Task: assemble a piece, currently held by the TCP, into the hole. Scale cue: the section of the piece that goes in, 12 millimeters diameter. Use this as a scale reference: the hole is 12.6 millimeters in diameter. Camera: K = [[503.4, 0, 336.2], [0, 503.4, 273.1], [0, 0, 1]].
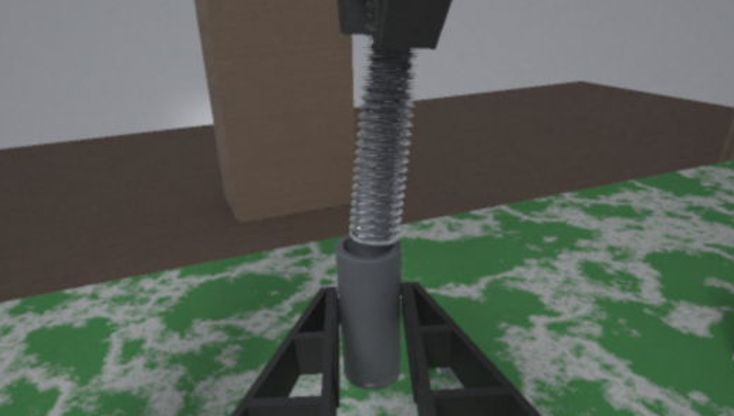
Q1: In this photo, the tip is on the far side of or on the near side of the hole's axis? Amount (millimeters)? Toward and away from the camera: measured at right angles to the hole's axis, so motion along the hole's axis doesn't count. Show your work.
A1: Tip at (373, 237), hole at (368, 244)
Gap along the axis ≈ 3.8 mm
Pushed straight in, it lands at (373, 251)
Its miss has a component of 7.4 px to the near side
Scale that way ≈ 1.99 px/mm
Offset = 7.4 / 1.99 = 3.7 mm
Final answer: near side, 3.7 mm

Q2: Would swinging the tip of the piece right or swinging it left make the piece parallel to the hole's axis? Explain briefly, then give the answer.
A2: Tip at (373, 237)
30 mm back along its center line: (386, 102)
If it were straight, that would be at (370, 105)
The difference has a component of 16.6 px right
At about 4.87 px/mm, that's 16.6 / 4.87 = 3.4 mm
Its tail end leans asin(3.4 / 30) = 7° that way, so its tip points left
Final answer: right

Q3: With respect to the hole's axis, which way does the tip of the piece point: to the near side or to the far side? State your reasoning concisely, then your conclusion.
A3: If it were straight, the piece would be seen about 63° from end-on
It's seen about 70° from end-on
Its tail end leans 70 - 63 = 7° to the far side, so its tip points to the near side
Final answer: near side

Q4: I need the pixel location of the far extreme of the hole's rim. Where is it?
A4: (368, 232)

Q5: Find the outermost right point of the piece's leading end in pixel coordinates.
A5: (398, 239)

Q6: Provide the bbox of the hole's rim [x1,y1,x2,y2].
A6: [342, 232, 394, 257]

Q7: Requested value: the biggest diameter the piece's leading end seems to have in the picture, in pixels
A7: 49 px

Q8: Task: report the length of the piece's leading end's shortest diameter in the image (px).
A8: 16 px

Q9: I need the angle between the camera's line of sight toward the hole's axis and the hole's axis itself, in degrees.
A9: 62°

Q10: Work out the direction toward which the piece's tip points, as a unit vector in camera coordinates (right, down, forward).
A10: [-0.06, 0.91, 0.41]
